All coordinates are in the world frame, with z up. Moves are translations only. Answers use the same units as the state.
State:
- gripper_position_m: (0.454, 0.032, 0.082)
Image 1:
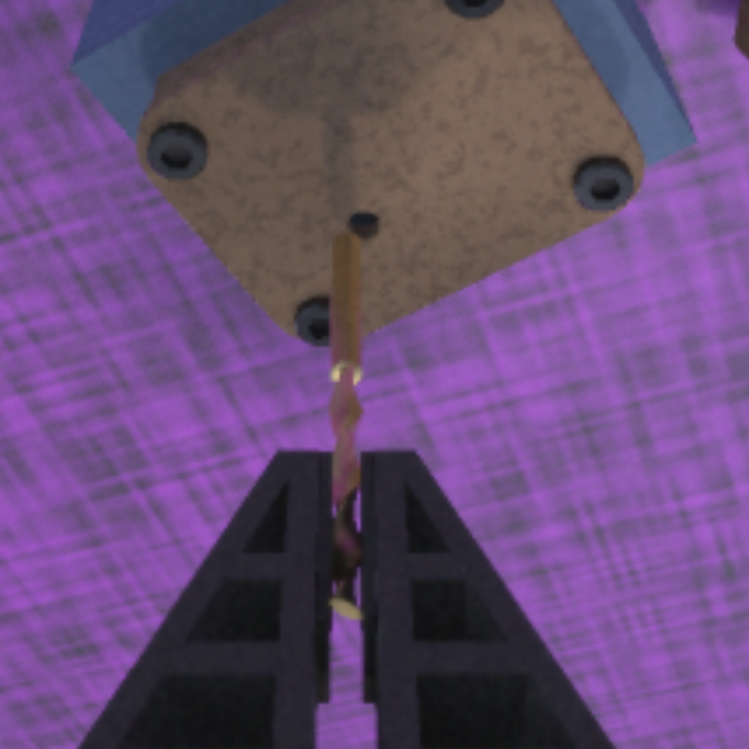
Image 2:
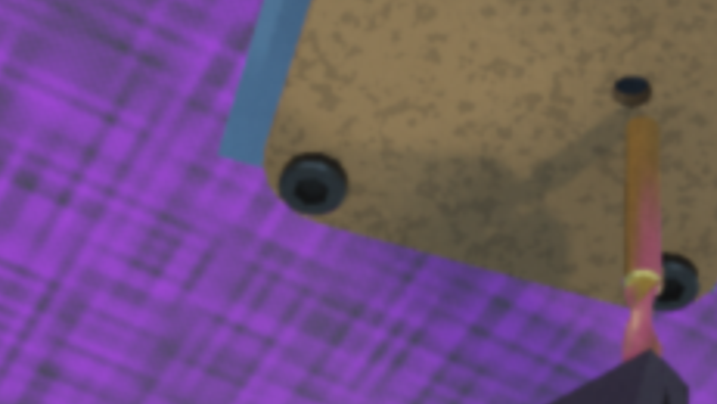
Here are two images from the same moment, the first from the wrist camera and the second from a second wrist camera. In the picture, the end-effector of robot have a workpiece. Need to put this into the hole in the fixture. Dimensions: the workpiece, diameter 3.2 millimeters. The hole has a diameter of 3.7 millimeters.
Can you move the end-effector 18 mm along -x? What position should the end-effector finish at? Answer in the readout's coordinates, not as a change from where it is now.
(0.436, 0.032, 0.082)
